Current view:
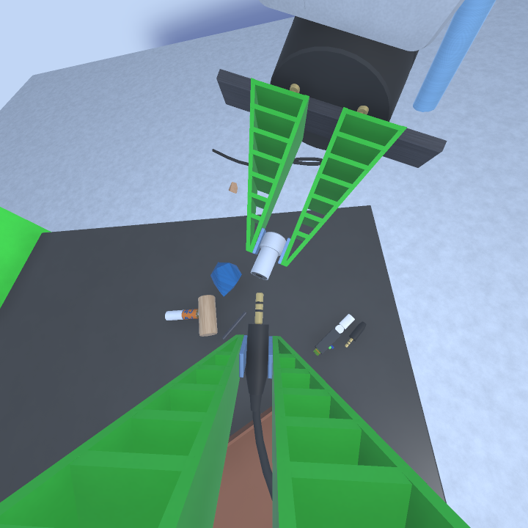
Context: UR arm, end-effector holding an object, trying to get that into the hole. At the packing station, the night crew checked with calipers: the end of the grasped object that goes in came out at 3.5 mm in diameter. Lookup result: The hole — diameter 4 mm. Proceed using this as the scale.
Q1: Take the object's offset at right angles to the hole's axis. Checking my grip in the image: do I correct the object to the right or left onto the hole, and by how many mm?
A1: Left, 4 mm
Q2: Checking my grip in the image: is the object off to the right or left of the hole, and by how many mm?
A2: Right, 4 mm
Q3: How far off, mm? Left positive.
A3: -4 mm
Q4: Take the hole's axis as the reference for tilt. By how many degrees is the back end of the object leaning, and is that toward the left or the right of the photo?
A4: 21°, toward the right.
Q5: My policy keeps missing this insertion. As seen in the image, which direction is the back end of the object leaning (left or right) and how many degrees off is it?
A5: Right, 21 degrees
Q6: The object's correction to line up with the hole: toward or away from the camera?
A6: Away
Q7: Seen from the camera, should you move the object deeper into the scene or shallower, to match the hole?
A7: Deeper
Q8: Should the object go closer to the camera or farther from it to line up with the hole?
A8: Farther
